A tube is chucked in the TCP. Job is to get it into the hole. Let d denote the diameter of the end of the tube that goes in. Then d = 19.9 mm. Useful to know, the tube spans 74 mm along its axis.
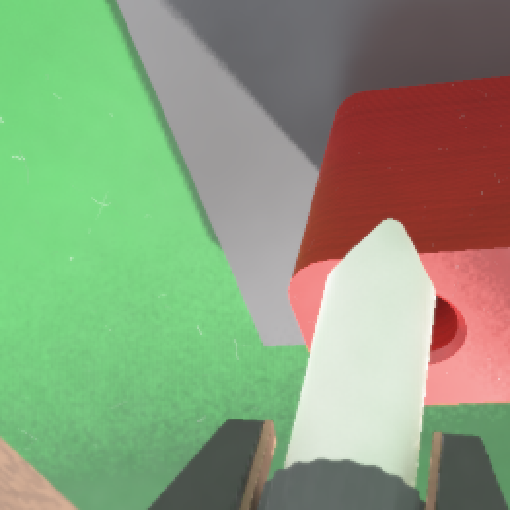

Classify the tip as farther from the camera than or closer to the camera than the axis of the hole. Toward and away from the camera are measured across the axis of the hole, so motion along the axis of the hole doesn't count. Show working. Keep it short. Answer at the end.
Tip at (391, 229), hole at (410, 328)
Gap along the axis ≈ 1.4 mm
Pushed straight in, it lands at (392, 224)
Its miss has a component of 100.3 px closer to the camera
Scale that way ≈ 3.51 px/mm
Offset = 100.3 / 3.51 = 28.6 mm
Answer: closer
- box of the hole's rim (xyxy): [363, 294, 457, 360]
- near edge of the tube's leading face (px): (392, 219)
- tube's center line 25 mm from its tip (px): (375, 322)
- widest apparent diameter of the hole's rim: 94 px
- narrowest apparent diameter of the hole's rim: 64 px
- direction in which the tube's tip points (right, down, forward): [0.09, -0.73, 0.68]
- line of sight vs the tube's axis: 41°
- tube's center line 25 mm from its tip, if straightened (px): (375, 322)
